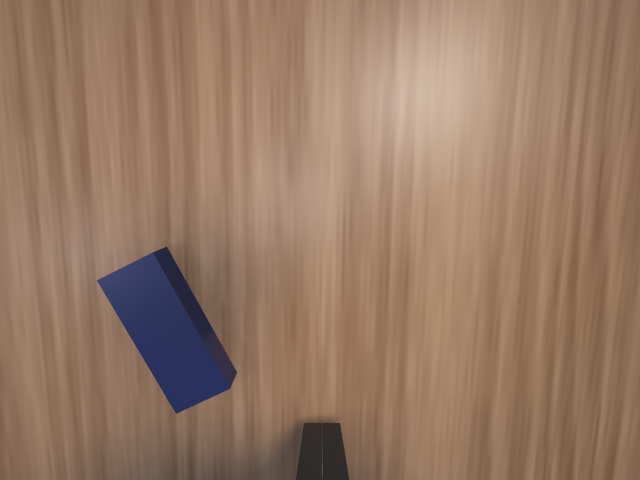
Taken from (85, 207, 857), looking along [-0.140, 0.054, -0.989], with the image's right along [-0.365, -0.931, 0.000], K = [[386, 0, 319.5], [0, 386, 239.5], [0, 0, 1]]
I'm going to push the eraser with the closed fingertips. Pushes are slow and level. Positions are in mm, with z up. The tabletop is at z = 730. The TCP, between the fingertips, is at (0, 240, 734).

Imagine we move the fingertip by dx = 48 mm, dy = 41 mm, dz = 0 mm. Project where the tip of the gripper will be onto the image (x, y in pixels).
(157, 363)

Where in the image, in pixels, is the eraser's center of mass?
(171, 329)

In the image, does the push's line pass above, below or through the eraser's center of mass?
Below it

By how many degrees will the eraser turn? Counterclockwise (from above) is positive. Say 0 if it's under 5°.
-30
